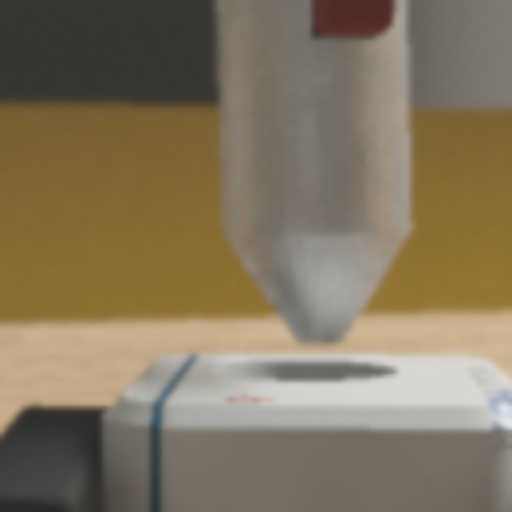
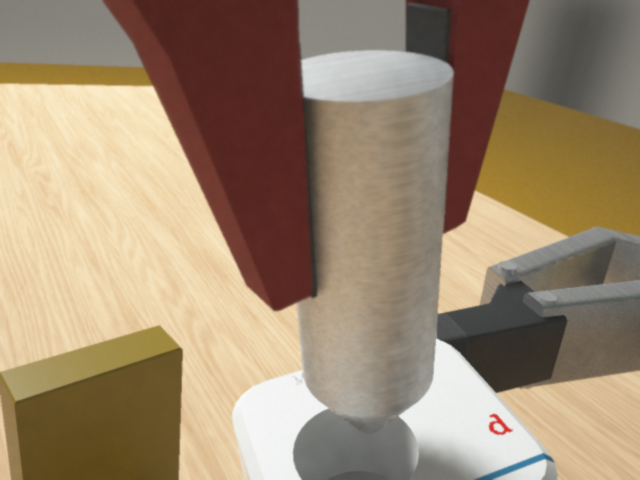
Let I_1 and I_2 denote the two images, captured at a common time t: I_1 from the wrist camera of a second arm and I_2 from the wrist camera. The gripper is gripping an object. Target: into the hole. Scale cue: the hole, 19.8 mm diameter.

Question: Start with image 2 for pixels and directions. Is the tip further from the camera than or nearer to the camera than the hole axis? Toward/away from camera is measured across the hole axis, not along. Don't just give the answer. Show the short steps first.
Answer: Image 2: tip at (368, 421), hole at (355, 448)
Image 1: tip at (320, 342), hole at (305, 370)
Let g be the gap along the axis, d the offset away from image 2's camera, and s the offset to the right in image 2
s ≈ 2.3 mm
In image 2 it looks 4.0 mm out along the axis: 0.66 g + 0.75 d - 0.01 s = 4.0
In image 1 it looks 2.9 mm out along the axis: 0.99 g - 0.04 d - 0.11 s = 2.9
Solving: g = 3.3 mm, d = 2.5 mm
Answer: further
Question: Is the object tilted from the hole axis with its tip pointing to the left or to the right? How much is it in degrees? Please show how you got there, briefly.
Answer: Tip at (368, 421)
50 mm back along its center line: (363, 118)
If it were straight, that would be at (355, 113)
The difference has a component of 8.0 px to the right
At about 8.66 px/mm, that's 8.0 / 8.66 = 0.9 mm
Its back end leans asin(0.9 / 50) = 1° that way, so its tip points to the left
Answer: 1° left
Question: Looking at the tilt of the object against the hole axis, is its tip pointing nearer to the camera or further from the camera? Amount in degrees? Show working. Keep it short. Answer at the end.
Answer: If it were straight, the object would be seen about 44° from end-on
It's seen about 41° from end-on
Its back end leans 44 - 41 = 3° nearer to the camera, so its tip points further from the camera
Answer: 3° further
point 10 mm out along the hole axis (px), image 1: (307, 276)
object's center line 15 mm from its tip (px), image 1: (316, 198)
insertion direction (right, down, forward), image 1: [-0.02, 1.00, 0.04]
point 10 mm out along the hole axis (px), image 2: (352, 402)
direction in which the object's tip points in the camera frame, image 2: [0.05, 0.85, 0.52]
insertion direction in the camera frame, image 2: [0.07, 0.87, 0.49]
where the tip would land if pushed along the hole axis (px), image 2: (369, 435)
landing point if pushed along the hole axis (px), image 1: (319, 373)
